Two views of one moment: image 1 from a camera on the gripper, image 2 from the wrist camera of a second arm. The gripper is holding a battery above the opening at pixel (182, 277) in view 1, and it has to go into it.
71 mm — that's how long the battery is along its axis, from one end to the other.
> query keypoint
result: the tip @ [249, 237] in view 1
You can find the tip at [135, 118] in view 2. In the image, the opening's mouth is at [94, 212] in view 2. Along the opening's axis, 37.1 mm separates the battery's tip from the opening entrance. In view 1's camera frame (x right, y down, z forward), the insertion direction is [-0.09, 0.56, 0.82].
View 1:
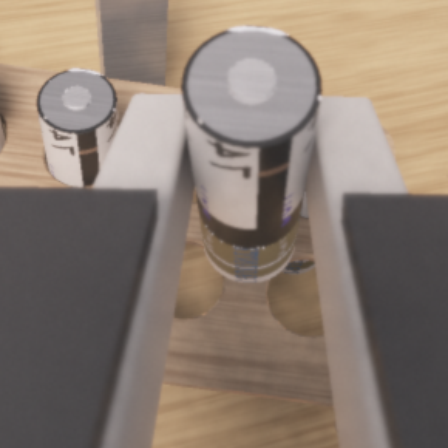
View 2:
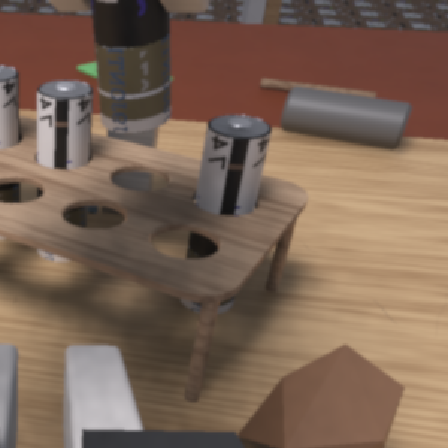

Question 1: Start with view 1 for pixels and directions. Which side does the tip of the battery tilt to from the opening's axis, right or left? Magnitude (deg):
right, 5°

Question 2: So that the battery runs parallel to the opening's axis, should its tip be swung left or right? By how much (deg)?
left, 5°

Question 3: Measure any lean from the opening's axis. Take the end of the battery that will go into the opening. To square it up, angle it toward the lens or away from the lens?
Toward the lens

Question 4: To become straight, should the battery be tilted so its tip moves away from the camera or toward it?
It should be tilted so its tip moves toward the camera.

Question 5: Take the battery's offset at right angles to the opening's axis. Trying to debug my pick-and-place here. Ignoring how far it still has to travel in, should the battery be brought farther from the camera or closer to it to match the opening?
Farther

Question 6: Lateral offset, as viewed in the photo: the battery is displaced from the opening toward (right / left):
Right

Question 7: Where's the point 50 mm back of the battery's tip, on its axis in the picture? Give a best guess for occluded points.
[250, 141]

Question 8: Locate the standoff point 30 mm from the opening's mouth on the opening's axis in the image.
[188, 228]

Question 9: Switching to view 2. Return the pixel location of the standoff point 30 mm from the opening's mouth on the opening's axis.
[99, 128]

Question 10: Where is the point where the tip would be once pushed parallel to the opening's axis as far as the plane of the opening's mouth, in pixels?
[125, 228]

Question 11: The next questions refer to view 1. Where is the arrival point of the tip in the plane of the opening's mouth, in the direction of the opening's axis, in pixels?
[233, 297]

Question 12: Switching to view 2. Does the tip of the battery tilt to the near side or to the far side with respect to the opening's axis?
far side
